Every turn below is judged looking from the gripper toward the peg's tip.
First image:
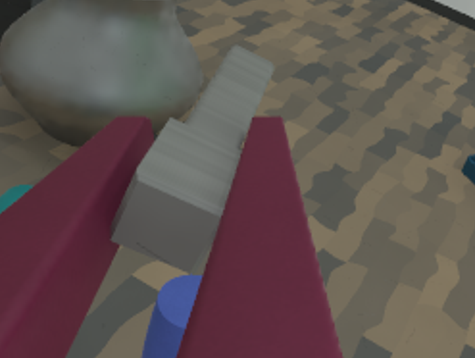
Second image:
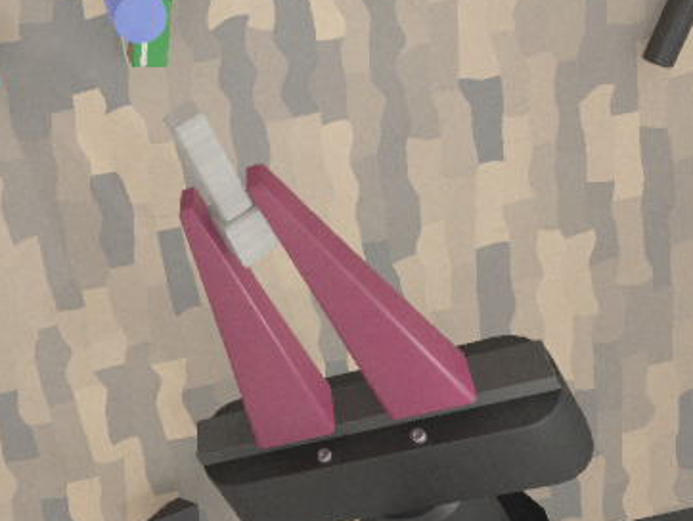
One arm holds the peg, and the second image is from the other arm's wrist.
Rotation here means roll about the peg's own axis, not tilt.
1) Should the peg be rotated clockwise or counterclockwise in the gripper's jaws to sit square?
Counterclockwise
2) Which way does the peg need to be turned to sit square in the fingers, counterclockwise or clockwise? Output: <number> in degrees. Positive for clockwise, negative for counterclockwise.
-28
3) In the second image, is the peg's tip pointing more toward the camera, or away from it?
Toward
